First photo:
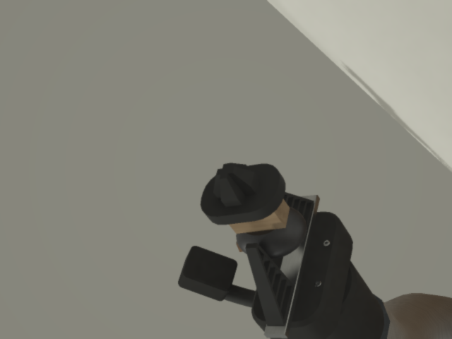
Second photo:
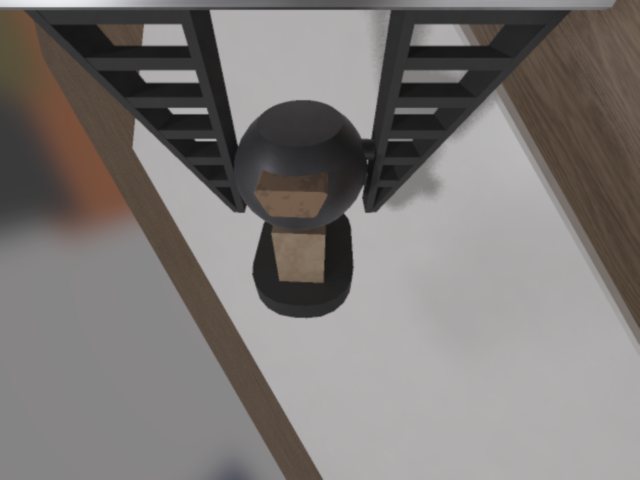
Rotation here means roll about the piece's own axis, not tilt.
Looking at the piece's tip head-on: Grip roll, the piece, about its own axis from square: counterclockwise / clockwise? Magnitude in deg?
Counterclockwise, 3°
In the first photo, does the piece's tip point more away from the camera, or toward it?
Toward
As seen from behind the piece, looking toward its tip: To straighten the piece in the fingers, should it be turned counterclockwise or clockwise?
Counterclockwise
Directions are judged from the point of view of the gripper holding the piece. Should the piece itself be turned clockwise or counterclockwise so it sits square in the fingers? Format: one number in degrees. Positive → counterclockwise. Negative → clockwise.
+3
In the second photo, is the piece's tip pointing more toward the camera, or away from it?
Away
